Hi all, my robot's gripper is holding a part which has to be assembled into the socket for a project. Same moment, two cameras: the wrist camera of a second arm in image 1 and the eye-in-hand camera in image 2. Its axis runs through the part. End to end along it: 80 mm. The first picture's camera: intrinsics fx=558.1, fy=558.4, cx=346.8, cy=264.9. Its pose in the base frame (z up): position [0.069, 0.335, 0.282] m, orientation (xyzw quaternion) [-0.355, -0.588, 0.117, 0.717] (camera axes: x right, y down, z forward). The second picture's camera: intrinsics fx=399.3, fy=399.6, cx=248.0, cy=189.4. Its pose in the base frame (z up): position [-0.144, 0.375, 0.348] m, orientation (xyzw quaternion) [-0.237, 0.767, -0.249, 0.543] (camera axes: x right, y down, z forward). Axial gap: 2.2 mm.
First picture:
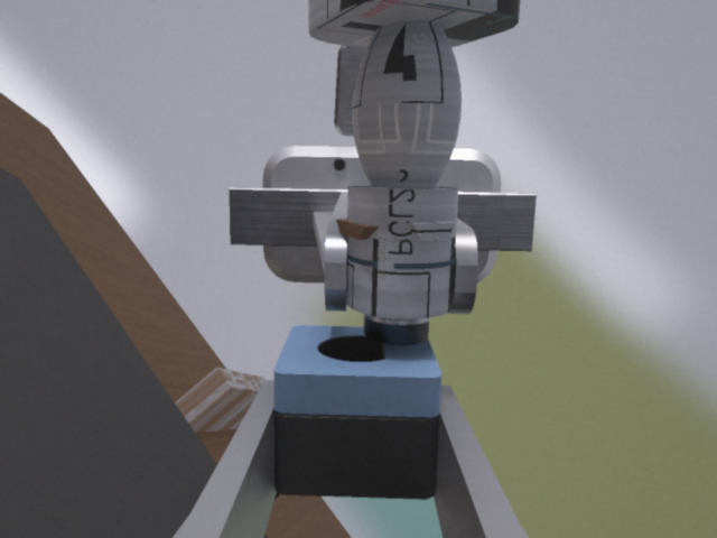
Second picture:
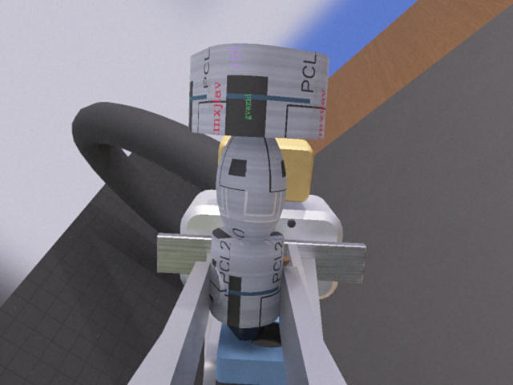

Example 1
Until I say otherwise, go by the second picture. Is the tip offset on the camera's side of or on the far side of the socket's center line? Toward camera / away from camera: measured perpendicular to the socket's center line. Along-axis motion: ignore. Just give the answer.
Camera's side
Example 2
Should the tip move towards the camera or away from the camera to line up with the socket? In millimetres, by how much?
Away, 2.8 mm
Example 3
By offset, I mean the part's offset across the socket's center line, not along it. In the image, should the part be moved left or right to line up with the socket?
Right
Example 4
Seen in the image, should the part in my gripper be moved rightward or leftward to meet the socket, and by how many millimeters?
Rightward, 7.9 mm
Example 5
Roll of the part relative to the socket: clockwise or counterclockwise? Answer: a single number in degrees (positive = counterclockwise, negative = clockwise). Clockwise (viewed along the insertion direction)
26
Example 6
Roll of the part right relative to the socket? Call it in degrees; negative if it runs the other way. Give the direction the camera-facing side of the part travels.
26
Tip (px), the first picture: (397, 334)
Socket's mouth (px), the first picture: (358, 348)
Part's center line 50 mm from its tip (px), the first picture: (406, 81)
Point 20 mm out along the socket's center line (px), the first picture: (360, 250)
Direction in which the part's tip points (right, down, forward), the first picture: [-0.02, 0.98, 0.18]
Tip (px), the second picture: (243, 329)
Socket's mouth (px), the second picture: (268, 333)
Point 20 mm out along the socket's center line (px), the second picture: (272, 272)
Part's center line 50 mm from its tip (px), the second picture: (251, 167)
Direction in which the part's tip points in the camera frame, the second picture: [-0.05, 0.99, 0.16]
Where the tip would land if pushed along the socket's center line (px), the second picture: (242, 335)
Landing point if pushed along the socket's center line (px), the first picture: (396, 345)
